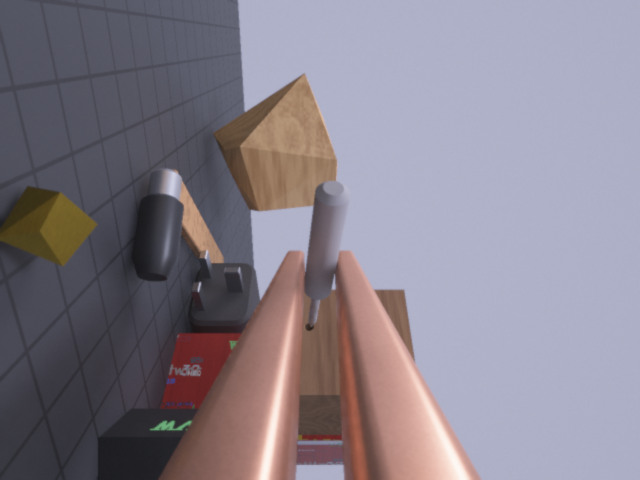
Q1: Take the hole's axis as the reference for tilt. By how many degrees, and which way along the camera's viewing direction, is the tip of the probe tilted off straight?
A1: 2° away from the camera
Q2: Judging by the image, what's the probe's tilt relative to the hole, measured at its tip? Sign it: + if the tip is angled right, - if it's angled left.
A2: -5°
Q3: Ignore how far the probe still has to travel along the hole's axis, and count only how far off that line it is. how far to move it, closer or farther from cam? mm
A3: farther, 6.2 mm
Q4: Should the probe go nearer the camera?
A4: No
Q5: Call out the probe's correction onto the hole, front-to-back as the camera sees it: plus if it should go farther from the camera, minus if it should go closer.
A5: +6.2 mm
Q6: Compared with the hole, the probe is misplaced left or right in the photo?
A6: Right
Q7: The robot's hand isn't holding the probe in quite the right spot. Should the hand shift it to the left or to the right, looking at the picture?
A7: It should shift it to the left.
